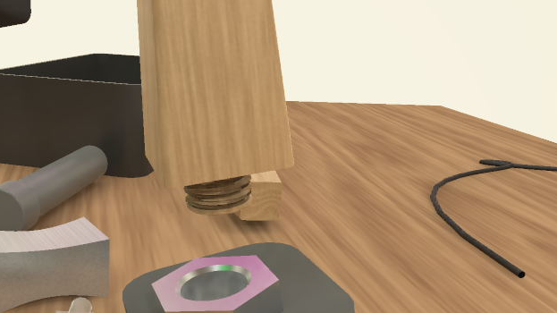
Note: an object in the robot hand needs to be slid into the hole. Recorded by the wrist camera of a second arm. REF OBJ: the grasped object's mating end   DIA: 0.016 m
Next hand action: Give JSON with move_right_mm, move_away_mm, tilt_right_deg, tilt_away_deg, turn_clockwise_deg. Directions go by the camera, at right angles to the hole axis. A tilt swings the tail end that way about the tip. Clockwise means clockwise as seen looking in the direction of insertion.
{"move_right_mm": -4.8, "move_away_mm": -0.8, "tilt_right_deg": -4, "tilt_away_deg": 2, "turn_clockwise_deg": 0}
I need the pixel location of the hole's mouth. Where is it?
[213, 281]
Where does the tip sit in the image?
[219, 203]
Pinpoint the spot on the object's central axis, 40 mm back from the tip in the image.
[202, 27]
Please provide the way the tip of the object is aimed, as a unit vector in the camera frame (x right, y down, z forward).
[0.12, 0.91, 0.40]
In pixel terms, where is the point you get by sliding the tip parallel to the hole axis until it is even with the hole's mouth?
[232, 277]
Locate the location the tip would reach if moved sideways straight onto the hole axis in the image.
[199, 208]
